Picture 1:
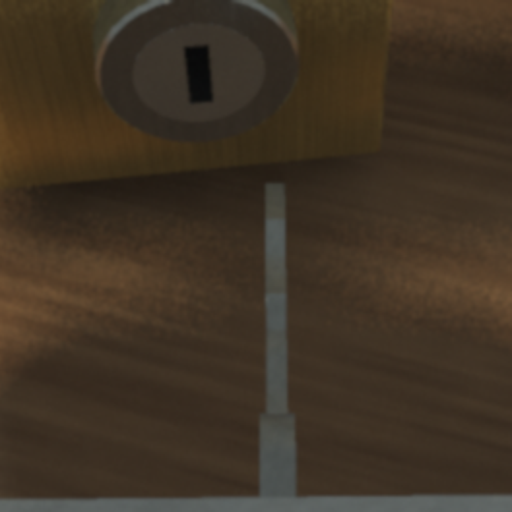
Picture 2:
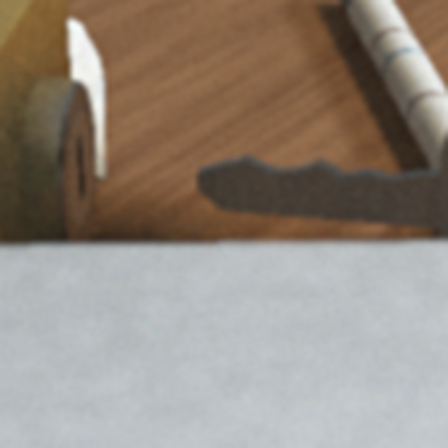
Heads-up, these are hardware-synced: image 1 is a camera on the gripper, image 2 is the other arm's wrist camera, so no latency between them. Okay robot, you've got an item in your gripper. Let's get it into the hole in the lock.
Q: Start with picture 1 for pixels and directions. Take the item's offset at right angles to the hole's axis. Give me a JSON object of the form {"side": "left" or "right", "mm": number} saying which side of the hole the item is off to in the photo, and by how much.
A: {"side": "right", "mm": 6}
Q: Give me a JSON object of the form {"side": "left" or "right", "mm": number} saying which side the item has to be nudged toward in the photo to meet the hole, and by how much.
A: {"side": "left", "mm": 6}
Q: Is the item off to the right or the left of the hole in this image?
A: The right
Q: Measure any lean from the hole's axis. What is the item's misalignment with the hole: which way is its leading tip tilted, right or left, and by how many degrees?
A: Right, 6 degrees
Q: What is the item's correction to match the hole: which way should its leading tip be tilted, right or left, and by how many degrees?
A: Left, 6 degrees
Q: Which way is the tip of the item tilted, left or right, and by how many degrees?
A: Right, 6 degrees
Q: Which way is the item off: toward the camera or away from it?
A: Away from the camera, 4 mm.
